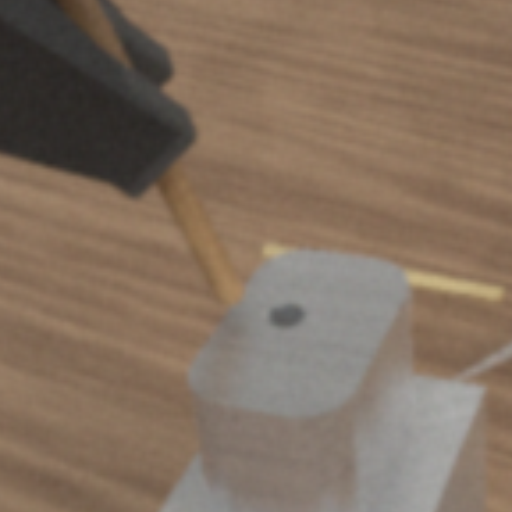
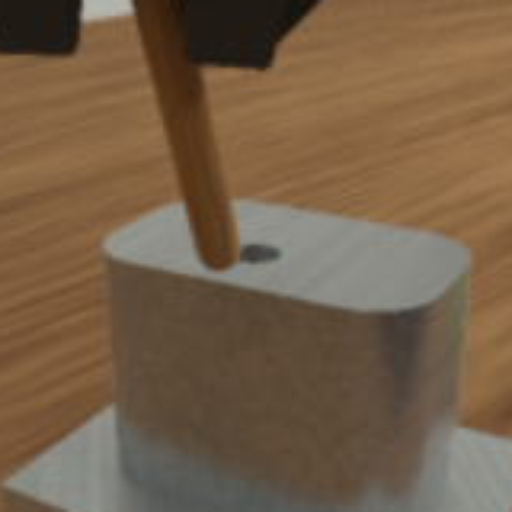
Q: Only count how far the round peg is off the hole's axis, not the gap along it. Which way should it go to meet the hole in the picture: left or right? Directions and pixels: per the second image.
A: Right
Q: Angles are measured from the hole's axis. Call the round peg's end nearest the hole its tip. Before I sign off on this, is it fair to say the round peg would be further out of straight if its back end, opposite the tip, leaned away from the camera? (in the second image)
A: No
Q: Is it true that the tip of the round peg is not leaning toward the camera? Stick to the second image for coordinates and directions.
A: Yes
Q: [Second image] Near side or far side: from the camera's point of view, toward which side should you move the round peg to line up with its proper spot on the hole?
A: Far side
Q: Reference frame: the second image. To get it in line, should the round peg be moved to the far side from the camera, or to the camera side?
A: To the far side from the camera, 7.0 mm.
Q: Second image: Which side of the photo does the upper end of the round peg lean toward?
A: The left.
